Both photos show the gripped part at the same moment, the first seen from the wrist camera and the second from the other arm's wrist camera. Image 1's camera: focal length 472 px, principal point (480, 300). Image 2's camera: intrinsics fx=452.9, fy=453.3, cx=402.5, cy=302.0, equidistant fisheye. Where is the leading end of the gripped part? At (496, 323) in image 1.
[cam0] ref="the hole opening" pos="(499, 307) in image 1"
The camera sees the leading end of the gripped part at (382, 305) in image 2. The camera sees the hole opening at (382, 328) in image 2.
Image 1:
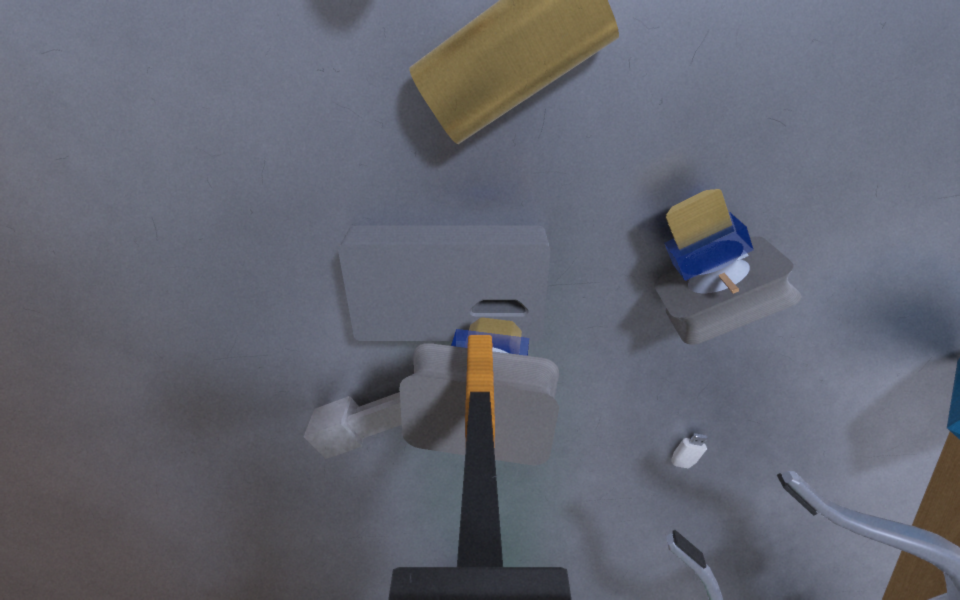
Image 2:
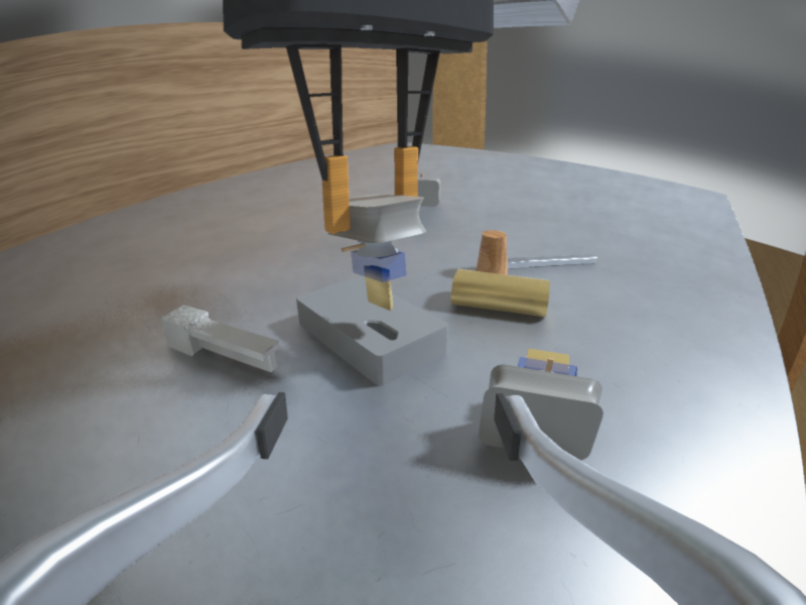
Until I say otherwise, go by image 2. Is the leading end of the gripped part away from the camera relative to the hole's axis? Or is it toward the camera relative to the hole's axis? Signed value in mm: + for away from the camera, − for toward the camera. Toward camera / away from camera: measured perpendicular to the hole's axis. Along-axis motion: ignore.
1.9

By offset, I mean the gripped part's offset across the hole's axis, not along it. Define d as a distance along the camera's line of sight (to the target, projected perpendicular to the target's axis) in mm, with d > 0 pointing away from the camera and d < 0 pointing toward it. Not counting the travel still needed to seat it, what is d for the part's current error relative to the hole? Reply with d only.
1.9

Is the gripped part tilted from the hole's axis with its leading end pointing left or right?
Right

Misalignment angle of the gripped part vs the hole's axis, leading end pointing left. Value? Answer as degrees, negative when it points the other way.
-4

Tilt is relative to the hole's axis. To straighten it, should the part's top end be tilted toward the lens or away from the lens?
Toward the lens, 7 degrees.

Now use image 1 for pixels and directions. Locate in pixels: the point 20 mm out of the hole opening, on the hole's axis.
(500, 336)

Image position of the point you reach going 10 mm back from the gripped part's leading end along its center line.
(493, 337)

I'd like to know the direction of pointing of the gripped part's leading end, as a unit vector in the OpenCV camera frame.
[0.14, -0.52, 0.84]

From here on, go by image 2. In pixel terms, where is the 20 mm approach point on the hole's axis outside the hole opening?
(382, 294)

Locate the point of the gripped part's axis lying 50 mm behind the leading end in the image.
(372, 208)

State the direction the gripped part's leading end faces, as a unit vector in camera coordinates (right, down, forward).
[0.08, 0.94, 0.34]

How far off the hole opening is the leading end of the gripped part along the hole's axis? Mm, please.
12.8 mm

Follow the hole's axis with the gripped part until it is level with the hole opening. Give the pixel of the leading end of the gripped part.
(382, 326)

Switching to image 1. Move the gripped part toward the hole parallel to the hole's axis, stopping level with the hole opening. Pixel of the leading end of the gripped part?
(495, 305)
